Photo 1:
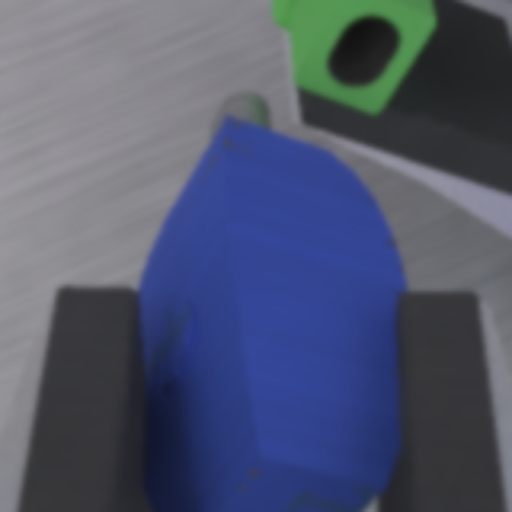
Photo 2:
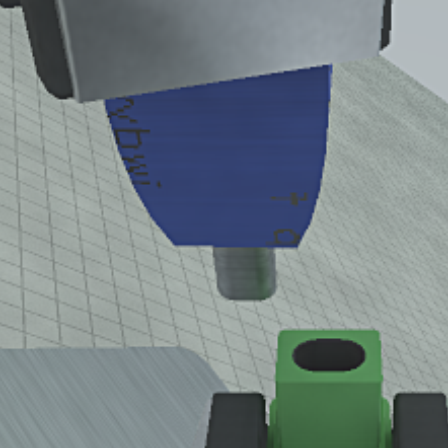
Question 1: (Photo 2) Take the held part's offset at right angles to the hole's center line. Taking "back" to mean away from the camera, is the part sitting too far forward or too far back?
too far back

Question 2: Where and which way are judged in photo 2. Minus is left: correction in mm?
8.2 mm

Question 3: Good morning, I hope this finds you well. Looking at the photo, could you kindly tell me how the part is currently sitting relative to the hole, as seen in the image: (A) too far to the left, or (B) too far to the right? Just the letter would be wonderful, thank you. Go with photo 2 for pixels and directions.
A

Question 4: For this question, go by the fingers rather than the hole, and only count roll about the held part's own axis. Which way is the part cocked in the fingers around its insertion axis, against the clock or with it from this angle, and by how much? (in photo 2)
With the clock, 27°

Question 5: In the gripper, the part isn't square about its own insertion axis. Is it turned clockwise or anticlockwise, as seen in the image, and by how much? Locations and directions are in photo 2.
clockwise, 27°

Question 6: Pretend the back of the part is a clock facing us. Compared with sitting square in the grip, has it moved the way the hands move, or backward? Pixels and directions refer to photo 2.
It has moved the way the hands move, 27°.

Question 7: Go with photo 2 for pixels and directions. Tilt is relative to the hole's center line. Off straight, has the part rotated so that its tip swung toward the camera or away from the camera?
Away from the camera

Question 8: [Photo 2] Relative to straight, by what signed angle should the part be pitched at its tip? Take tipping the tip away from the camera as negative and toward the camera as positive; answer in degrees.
+3°
